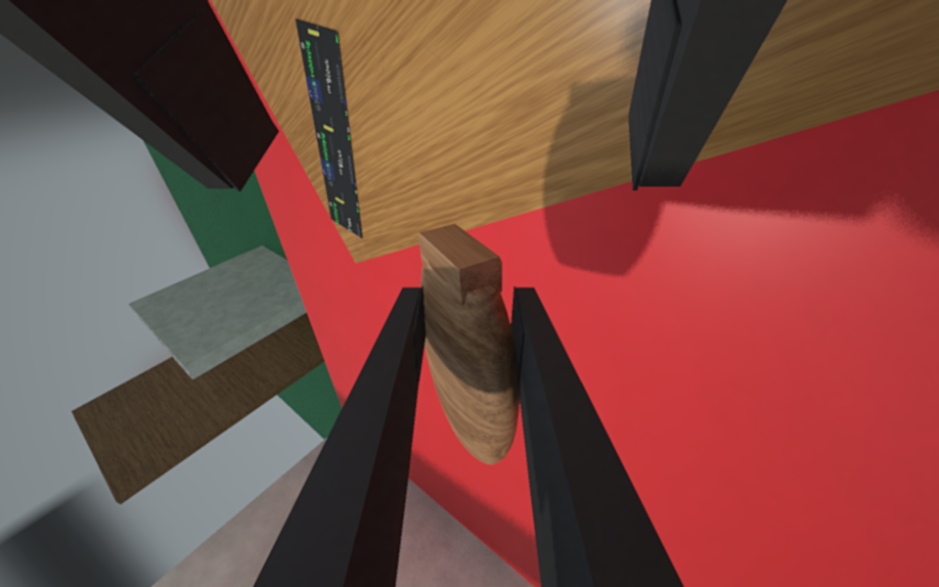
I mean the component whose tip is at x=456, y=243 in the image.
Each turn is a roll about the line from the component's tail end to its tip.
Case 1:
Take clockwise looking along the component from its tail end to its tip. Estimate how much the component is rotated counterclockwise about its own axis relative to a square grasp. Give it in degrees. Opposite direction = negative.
-28
